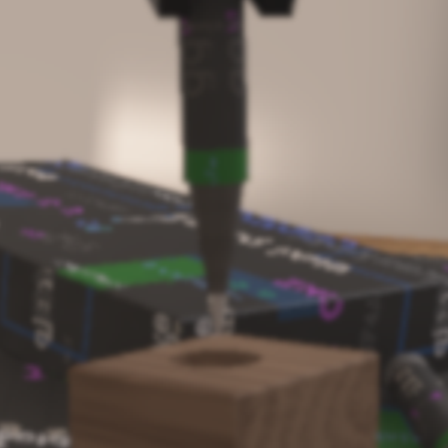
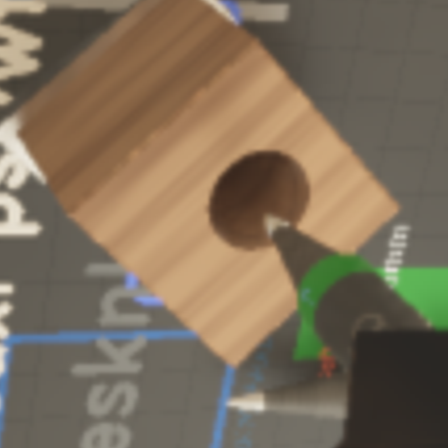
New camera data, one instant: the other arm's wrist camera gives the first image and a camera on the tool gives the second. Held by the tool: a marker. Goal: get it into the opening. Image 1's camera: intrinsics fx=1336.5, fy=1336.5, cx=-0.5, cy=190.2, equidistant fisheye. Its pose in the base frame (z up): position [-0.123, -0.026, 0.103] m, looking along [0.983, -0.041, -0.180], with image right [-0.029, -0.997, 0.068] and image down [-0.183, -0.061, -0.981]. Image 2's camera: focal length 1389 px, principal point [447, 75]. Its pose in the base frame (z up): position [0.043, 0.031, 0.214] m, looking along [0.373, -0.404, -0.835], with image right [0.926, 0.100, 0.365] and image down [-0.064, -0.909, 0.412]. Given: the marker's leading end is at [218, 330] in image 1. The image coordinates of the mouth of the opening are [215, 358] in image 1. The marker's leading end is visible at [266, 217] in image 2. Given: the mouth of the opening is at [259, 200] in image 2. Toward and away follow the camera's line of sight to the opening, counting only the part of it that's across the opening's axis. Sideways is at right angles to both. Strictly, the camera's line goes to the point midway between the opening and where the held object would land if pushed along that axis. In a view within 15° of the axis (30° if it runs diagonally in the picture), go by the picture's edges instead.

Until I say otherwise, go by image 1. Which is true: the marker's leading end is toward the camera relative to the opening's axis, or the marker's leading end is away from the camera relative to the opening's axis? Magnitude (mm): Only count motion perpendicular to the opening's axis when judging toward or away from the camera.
Toward, 0.8 mm
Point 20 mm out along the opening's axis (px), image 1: [213, 243]
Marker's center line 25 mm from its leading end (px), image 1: [216, 184]
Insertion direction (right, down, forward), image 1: [0.03, 1.00, 0.06]
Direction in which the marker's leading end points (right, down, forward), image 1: [0.03, 1.00, 0.07]
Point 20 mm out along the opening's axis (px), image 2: [312, 255]
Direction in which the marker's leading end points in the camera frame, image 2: [-0.47, -0.31, 0.82]
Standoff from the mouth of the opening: 5.0 mm
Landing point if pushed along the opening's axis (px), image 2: [254, 204]
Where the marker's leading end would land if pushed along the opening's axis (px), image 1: [218, 359]
